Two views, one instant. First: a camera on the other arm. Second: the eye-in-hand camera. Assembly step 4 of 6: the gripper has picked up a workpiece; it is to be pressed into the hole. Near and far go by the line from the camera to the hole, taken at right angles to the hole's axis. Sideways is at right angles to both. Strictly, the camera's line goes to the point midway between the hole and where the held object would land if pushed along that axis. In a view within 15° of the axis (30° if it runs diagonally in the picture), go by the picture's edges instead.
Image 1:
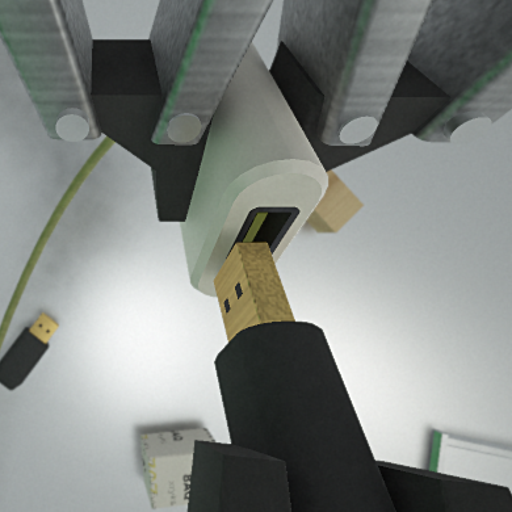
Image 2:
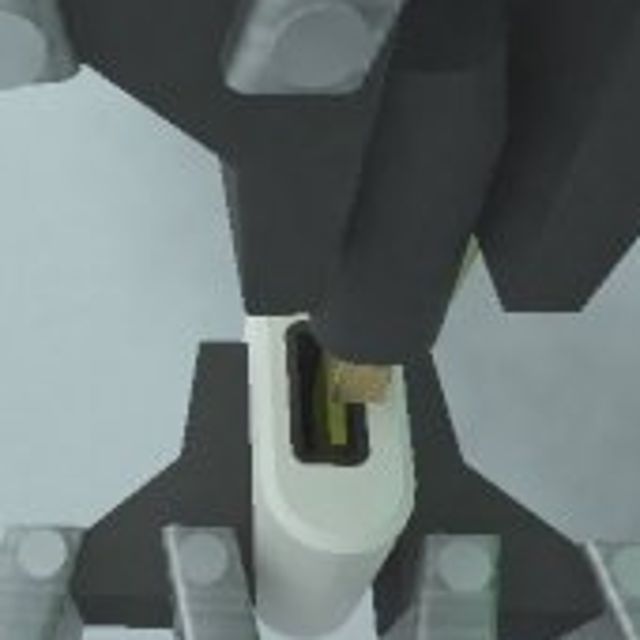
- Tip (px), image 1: (237, 262)
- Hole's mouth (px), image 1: (259, 237)
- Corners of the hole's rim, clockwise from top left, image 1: (257, 211), (292, 211), (261, 260), (231, 260)
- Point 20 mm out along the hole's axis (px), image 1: (310, 386)
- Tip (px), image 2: (353, 345)
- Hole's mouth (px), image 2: (326, 390)
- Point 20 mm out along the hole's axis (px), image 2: (356, 281)
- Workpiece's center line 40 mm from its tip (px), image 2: (419, 20)
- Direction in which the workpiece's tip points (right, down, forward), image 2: [0.14, 0.55, 0.82]
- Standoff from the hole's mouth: 1.9 mm
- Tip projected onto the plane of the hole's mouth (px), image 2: (351, 353)
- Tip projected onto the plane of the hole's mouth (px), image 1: (234, 251)
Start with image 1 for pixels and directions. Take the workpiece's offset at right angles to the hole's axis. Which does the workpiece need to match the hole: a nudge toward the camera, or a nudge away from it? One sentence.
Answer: It needs a nudge toward the camera.
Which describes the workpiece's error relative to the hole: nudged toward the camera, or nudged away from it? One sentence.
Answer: It's nudged away from the camera.
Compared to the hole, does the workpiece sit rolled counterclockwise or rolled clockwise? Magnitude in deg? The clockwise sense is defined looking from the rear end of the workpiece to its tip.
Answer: Clockwise, 1 degree
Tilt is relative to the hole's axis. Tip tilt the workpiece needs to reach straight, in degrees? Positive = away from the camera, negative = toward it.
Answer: +3°
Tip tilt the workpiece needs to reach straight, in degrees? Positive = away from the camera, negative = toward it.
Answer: +3°
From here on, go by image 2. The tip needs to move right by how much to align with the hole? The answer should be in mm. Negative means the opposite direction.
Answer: -1.2
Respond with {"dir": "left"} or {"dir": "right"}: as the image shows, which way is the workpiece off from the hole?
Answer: {"dir": "right"}
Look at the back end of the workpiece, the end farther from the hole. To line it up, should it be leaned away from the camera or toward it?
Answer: Toward it
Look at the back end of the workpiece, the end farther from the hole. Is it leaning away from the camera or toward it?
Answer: Away
